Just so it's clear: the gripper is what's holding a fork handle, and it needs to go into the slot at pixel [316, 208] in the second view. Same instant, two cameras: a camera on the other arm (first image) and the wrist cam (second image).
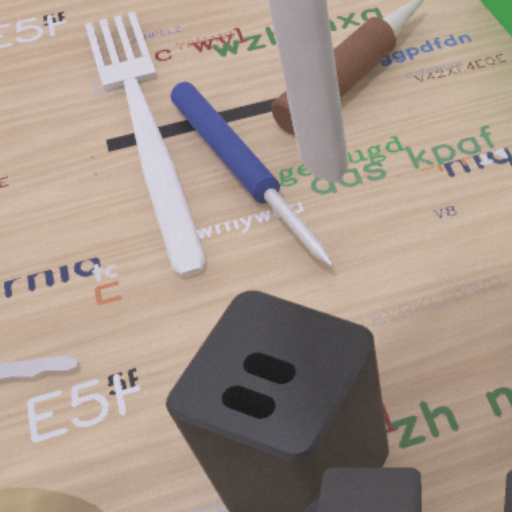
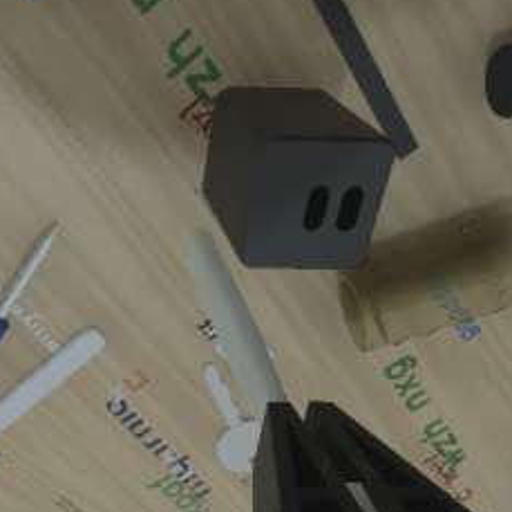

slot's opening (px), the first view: [269, 368]
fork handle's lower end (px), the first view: [327, 176]
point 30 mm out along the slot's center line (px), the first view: [234, 268]
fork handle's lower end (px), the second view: [195, 243]
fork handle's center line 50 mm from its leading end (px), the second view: [249, 359]
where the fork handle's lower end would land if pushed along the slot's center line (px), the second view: [180, 210]
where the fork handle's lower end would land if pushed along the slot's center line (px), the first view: [339, 246]
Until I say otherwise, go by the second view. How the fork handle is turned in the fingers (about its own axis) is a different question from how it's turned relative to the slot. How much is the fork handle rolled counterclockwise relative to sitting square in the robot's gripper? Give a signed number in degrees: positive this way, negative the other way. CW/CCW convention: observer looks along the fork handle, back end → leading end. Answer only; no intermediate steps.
0.0
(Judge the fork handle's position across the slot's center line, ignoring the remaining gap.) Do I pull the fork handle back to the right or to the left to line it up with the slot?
right
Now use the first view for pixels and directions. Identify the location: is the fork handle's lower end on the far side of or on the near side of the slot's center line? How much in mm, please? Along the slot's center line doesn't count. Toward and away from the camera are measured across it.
far side, 27.0 mm
